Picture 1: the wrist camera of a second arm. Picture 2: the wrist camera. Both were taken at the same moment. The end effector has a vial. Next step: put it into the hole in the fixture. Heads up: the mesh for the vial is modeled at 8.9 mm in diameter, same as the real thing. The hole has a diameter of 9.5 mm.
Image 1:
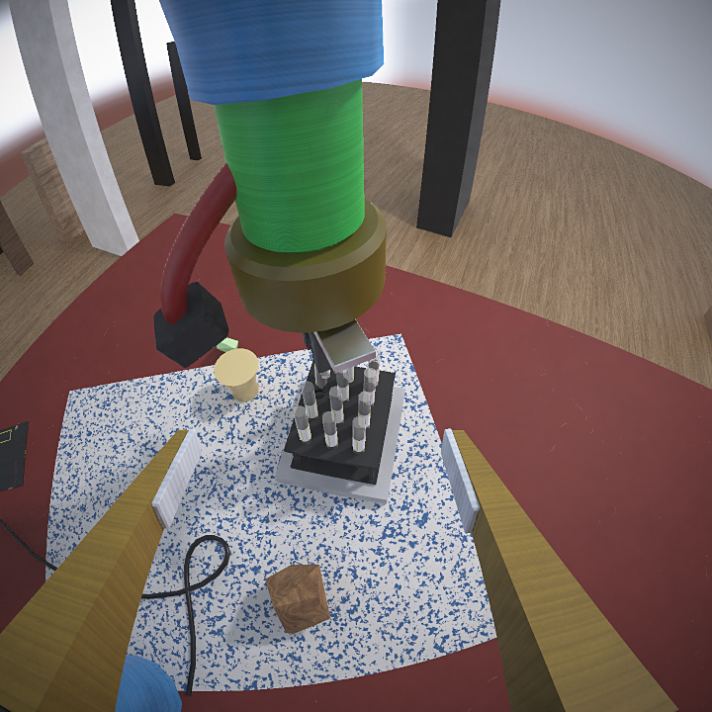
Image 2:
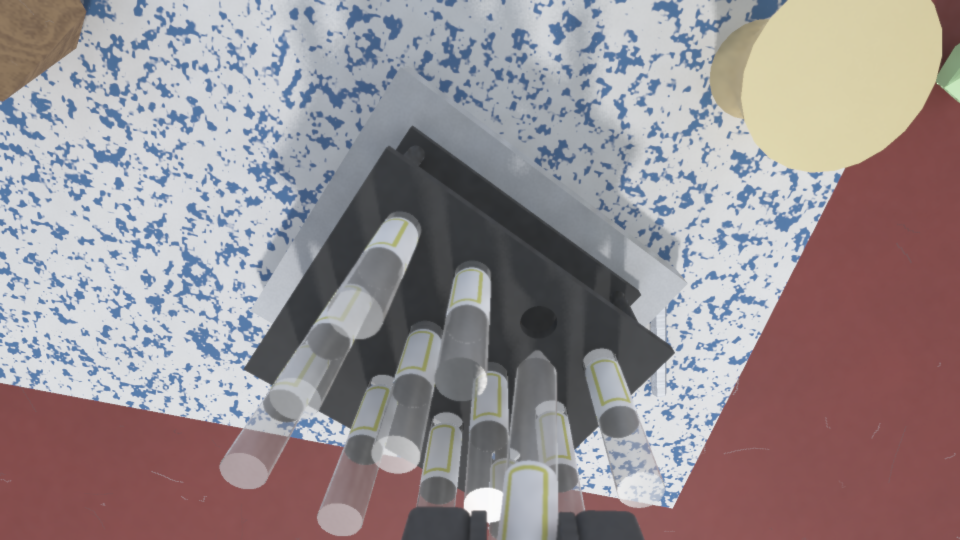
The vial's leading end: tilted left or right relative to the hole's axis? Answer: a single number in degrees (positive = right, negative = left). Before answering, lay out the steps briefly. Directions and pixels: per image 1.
Leading end at (321, 386)
10 mm back along its center line: (321, 380)
If it were straight, that would be at (320, 379)
The difference has a component of 0.6 px right
At about 1.28 px/mm, that's 0.6 / 1.28 = 0.5 mm
Its back end leans asin(0.5 / 10) = 3° that way, so its leading end points left
=> -3
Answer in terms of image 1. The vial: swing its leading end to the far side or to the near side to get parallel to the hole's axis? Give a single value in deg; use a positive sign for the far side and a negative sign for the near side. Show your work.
If it were straight, the vial would be seen about 34° from end-on
It's seen about 29° from end-on
Its back end leans 34 - 29 = 5° to the near side, so its leading end points to the far side
=> -5
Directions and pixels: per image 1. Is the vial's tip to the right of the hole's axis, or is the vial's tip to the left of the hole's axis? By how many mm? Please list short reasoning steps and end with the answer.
Leading end at (321, 386), hole at (319, 394)
Gap along the axis ≈ 10.9 mm
Pushed straight in, it lands at (322, 394)
Its miss has a component of 3.2 px right
Scale that way ≈ 1.21 px/mm
Offset = 3.2 / 1.21 = 2.6 mm
=> right, 2.6 mm
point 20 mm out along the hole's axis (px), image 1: (317, 380)
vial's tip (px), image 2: (537, 354)
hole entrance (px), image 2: (538, 322)
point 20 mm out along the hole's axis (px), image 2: (545, 367)
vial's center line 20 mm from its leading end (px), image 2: (534, 410)
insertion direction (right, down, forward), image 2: [0.02, -0.39, 0.92]
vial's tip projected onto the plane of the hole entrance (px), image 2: (534, 330)
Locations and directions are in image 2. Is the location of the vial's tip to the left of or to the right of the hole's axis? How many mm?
left, 1.3 mm
